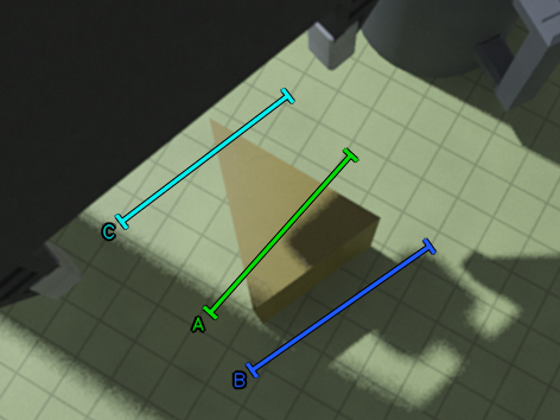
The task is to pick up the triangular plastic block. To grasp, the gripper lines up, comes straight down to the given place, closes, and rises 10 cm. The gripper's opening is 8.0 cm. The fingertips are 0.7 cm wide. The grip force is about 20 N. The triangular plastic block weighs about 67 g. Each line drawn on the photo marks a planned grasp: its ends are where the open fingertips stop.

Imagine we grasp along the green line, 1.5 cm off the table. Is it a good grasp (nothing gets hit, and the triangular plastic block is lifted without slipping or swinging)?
Yes
